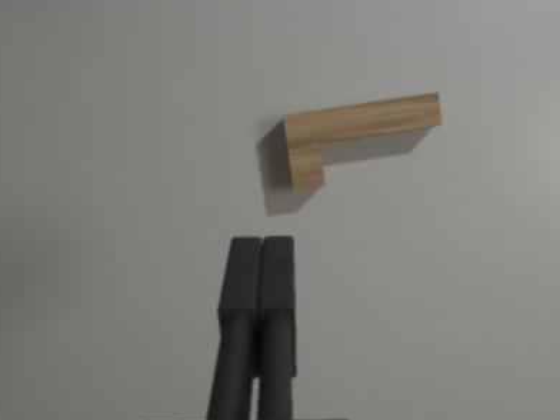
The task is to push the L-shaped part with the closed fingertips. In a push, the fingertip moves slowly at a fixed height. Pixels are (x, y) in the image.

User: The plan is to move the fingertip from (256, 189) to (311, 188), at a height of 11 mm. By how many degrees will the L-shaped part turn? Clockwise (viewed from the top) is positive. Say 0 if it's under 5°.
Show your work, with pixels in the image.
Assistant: In the image, it goes mostly right.
The center of mass is at (348, 131).
The push's line passes below the center of mass.
Pushing right, below the center of mass, turns it counterclockwise.
Answer: -14
